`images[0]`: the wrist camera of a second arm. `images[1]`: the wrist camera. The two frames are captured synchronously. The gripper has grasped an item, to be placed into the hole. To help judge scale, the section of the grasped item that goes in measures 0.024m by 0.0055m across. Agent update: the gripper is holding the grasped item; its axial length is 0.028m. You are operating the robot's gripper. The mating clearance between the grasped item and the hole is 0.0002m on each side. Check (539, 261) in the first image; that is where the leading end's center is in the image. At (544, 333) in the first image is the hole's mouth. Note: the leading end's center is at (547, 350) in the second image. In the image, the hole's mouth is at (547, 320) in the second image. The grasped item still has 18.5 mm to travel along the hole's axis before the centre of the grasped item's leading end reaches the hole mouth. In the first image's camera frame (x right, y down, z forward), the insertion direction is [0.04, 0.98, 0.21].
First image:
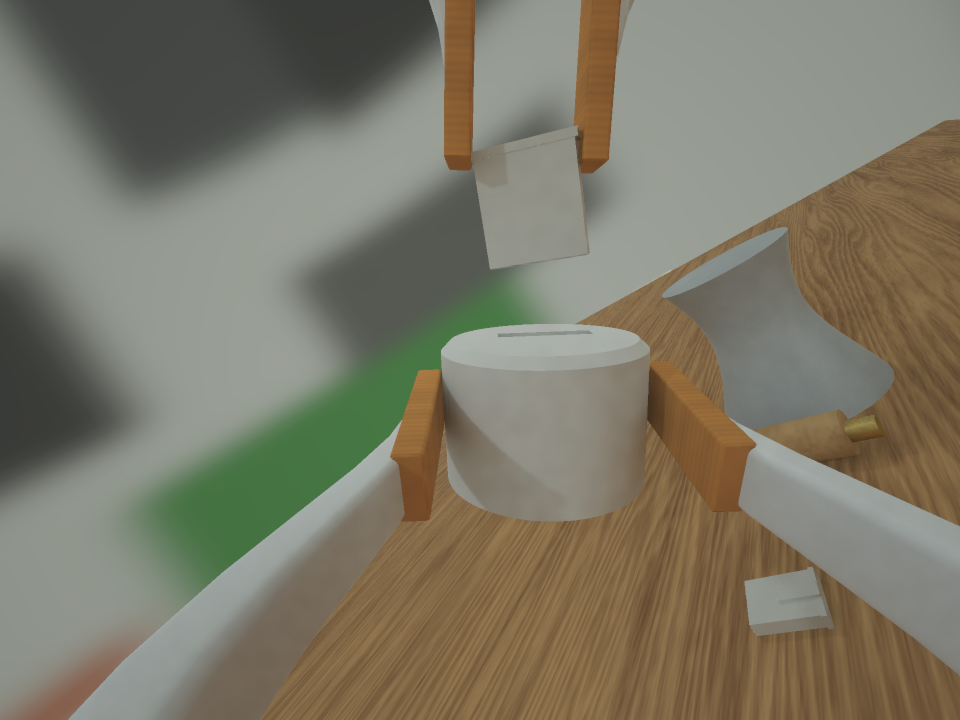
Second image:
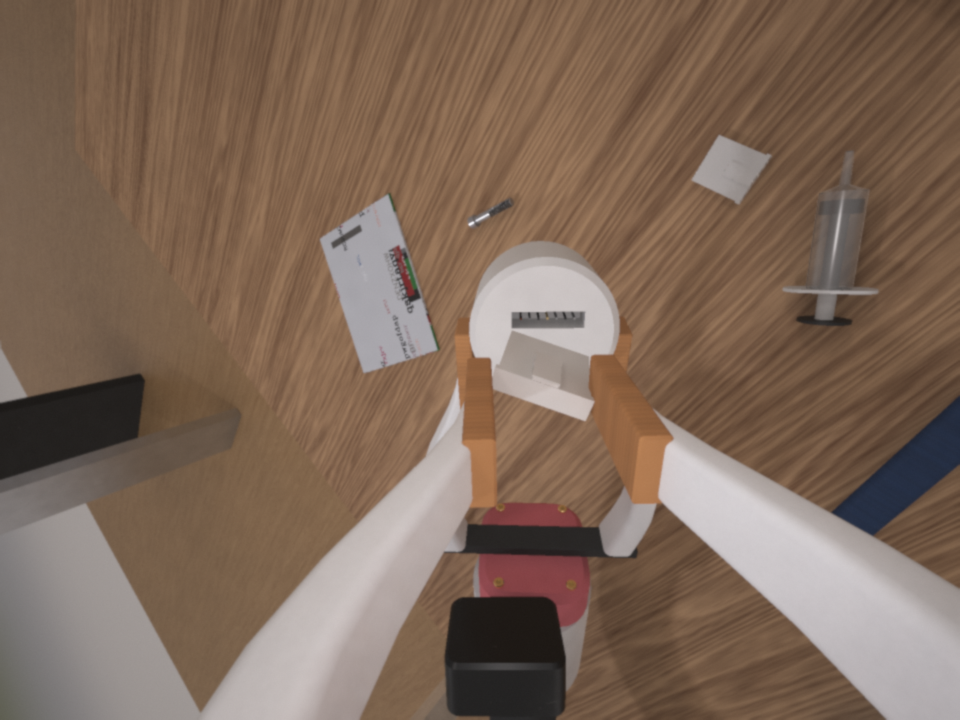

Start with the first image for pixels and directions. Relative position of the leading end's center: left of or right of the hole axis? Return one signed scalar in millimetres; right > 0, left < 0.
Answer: -1.0
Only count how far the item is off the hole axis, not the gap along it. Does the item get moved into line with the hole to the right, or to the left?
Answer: right
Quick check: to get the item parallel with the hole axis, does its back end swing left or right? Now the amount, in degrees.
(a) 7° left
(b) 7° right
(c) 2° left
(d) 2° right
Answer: b
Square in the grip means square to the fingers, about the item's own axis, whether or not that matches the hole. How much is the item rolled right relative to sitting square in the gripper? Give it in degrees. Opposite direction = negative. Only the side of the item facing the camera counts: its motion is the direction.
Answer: -17
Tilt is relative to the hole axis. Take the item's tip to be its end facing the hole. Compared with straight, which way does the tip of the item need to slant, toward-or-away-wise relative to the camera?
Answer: Toward the camera
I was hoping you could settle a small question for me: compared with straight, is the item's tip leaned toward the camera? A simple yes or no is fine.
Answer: No
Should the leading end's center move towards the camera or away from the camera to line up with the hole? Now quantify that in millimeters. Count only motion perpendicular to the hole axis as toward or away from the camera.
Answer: away, 3.8 mm
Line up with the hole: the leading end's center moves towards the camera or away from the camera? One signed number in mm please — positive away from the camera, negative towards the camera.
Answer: +3.8
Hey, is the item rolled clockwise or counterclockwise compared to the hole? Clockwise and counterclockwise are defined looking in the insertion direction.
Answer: clockwise
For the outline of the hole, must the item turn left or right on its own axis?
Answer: right
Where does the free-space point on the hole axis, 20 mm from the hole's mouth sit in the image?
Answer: (543, 255)
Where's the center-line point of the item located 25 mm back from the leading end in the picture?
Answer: (524, 154)
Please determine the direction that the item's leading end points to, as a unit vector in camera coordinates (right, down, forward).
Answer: [0.17, 0.96, 0.23]
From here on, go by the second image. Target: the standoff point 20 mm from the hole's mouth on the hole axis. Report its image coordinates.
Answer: (552, 341)
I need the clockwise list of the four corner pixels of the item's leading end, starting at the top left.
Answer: (512, 329), (588, 355), (581, 371), (506, 345)
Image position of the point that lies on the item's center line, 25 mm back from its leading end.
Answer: (541, 389)
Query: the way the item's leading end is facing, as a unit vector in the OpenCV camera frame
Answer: [0.19, -0.41, 0.89]
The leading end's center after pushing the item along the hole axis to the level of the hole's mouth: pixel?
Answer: (543, 330)
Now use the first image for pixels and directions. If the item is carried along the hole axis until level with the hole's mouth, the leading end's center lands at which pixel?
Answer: (540, 336)
